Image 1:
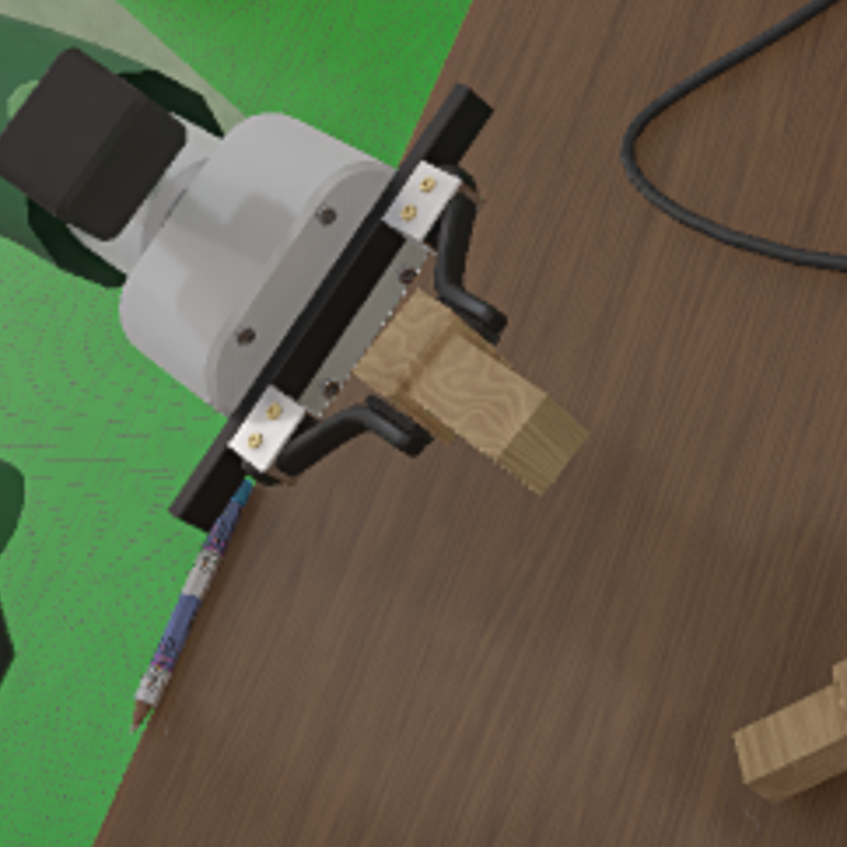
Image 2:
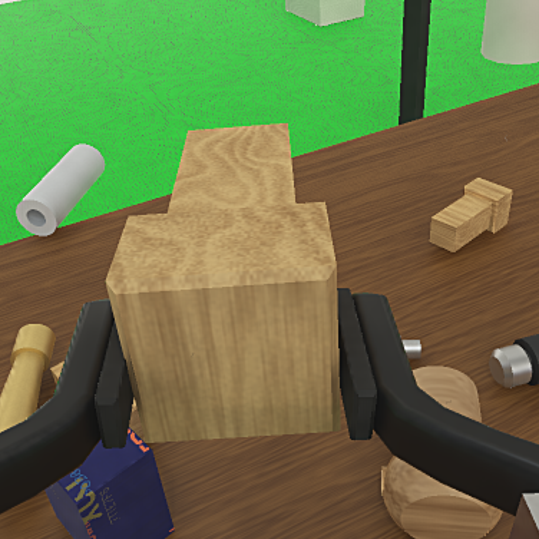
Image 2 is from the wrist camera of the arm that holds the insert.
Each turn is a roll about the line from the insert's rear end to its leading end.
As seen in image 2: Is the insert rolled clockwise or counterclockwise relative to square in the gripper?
Counterclockwise
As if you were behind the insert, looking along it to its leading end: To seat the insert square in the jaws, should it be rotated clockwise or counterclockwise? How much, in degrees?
4° clockwise
